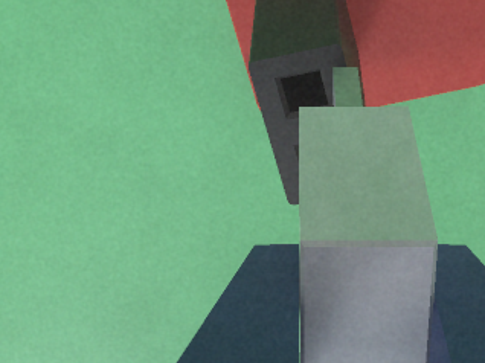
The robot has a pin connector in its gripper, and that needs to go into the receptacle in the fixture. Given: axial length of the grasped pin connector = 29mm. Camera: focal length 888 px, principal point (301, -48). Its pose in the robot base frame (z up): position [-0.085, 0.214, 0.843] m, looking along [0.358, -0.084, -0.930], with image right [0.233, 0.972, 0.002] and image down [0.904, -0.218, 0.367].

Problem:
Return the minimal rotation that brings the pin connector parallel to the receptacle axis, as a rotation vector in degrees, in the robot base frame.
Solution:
[0, 0, 0]

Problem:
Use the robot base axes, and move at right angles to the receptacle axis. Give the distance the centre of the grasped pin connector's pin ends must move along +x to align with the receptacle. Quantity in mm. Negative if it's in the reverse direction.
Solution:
1.6

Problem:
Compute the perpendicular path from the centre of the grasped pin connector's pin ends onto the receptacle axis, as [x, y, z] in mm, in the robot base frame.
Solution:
[1.6, -3.4, 0.0]

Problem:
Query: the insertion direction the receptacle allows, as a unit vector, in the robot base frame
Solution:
[0.00, 0.00, -1.00]

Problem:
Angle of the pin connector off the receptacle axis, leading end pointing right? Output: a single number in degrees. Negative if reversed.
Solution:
0

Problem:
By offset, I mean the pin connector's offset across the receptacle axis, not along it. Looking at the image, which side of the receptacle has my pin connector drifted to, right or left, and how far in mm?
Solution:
Right, 3.1 mm

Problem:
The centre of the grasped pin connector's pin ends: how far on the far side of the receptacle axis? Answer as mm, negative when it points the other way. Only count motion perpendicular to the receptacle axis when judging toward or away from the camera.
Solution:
-2.1

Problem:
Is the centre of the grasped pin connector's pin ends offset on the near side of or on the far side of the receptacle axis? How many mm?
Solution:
2.1 mm to the near side

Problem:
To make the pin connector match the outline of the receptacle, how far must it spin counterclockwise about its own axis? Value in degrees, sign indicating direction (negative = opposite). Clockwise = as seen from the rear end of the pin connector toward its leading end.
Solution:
13

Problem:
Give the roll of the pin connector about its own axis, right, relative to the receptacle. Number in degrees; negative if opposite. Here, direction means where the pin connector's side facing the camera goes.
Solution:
13

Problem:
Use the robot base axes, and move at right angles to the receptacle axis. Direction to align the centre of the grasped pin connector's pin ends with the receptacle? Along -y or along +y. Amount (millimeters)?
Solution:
3.4 mm -y
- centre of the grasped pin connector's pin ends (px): (344, 113)
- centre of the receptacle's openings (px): (313, 127)
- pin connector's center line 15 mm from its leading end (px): (353, 211)
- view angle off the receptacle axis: 33°
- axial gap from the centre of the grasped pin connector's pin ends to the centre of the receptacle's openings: 1.1 mm
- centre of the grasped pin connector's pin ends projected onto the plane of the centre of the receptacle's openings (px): (343, 107)
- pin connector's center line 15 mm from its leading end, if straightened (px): (352, 210)
